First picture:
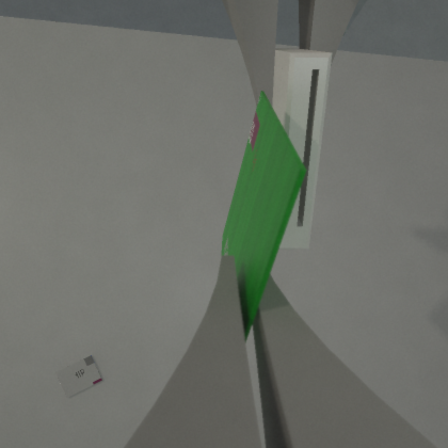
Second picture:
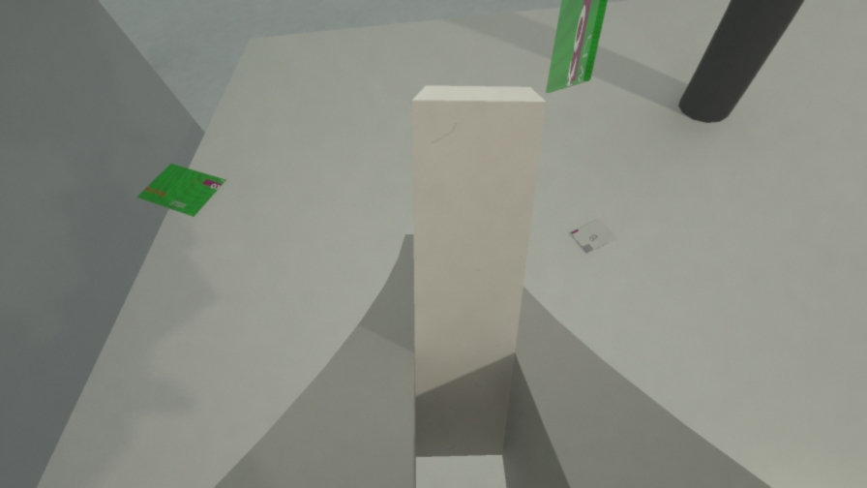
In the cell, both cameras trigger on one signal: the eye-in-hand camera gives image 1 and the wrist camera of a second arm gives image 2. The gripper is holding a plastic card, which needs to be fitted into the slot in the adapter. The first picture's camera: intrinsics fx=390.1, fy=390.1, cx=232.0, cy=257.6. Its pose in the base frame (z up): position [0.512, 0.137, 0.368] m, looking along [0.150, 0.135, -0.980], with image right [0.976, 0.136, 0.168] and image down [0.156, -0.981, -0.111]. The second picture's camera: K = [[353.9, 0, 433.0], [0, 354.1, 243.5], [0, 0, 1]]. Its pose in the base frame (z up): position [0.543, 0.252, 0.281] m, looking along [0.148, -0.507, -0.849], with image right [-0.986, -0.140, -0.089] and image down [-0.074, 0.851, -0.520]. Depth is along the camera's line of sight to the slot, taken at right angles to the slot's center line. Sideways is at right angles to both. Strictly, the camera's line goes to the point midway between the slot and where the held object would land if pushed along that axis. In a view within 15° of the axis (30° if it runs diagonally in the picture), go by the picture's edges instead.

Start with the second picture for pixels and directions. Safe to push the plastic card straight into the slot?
Not yet. Swing the plastic card's tail end 3° left, pivoting on its tip. Twist it 14° counterclockwise, as seen from its tail end. Shift the plastic card 21.8 mm left and 9.8 mm to the near side. Then slide it straight in.
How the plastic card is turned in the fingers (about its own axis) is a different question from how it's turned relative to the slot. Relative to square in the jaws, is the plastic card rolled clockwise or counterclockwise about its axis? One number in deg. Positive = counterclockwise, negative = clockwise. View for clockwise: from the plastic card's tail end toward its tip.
-14
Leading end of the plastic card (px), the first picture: x=241, y=170
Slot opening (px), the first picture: x=307, y=155
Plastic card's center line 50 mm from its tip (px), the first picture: x=244, y=230
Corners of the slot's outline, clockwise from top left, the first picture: x=312, y=69, x=319, y=69, x=302, y=226, x=296, y=226
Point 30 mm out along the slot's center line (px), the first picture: x=329, y=182
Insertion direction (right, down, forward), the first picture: [-0.05, -0.49, 0.87]
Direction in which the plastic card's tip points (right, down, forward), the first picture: [0.00, -0.49, 0.87]
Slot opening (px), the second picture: x=443, y=90
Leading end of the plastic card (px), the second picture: x=559, y=89
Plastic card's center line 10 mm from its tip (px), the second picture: x=570, y=30
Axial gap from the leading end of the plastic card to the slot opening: 0.6 mm
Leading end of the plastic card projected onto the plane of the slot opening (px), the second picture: x=559, y=92
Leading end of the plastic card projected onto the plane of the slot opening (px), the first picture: x=241, y=169
